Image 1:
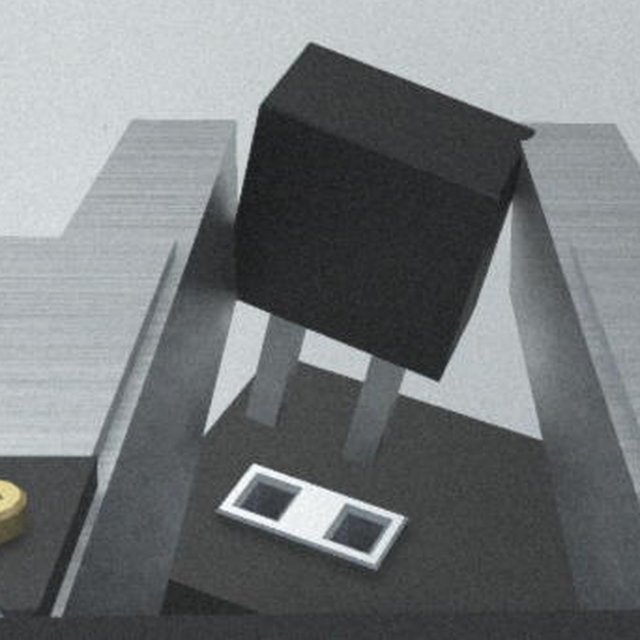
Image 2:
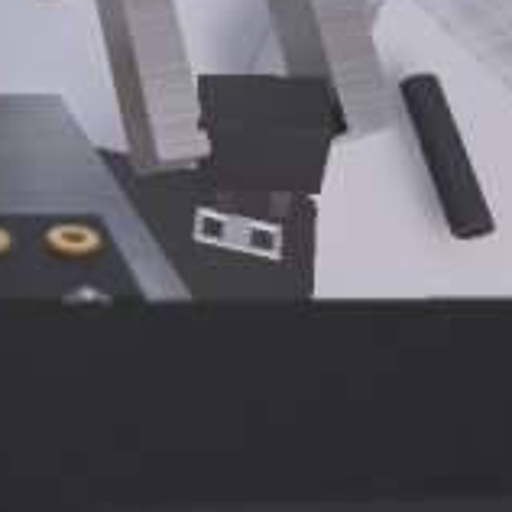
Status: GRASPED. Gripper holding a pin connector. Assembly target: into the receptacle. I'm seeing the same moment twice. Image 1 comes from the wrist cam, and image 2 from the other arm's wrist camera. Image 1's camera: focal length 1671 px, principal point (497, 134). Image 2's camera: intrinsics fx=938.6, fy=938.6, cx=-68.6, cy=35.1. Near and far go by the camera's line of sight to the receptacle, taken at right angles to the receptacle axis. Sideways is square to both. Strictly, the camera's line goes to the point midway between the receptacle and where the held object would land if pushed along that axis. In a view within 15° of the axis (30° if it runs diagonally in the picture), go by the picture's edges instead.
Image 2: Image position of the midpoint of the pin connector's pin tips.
(251, 209)
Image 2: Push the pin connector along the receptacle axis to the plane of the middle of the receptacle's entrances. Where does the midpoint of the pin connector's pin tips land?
(237, 231)
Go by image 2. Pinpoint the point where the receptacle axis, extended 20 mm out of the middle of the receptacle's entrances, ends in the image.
(259, 196)
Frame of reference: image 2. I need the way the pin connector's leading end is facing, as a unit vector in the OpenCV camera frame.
[0.21, 0.60, 0.77]
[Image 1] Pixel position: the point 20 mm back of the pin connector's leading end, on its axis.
(348, 306)
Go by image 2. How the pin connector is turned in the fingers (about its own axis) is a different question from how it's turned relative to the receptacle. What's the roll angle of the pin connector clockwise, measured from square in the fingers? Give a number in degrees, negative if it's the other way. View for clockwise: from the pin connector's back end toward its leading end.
20
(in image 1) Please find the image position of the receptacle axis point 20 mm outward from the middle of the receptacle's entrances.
(314, 384)
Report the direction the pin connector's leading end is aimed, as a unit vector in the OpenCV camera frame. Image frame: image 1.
[-0.25, 0.78, 0.58]
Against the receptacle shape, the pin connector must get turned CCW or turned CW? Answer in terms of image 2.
CW
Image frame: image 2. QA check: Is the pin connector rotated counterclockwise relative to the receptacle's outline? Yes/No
Yes
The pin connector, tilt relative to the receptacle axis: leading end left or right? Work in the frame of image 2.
Right
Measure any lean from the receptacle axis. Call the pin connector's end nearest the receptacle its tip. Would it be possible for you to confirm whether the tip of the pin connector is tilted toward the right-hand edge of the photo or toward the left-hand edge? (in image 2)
It is tilted toward the right-hand edge.
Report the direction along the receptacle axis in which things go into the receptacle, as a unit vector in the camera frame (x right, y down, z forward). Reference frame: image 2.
[0.02, 0.57, 0.82]
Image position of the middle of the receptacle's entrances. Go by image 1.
(312, 512)
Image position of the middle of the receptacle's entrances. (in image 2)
(237, 231)
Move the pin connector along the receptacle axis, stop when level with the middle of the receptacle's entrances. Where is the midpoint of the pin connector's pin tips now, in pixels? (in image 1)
(312, 512)
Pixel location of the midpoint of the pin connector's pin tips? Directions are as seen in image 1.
(313, 431)
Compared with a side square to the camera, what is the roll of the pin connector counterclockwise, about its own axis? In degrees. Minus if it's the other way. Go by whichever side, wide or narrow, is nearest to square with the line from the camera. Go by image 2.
7
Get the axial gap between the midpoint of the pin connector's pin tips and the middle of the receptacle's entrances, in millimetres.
12.9 mm
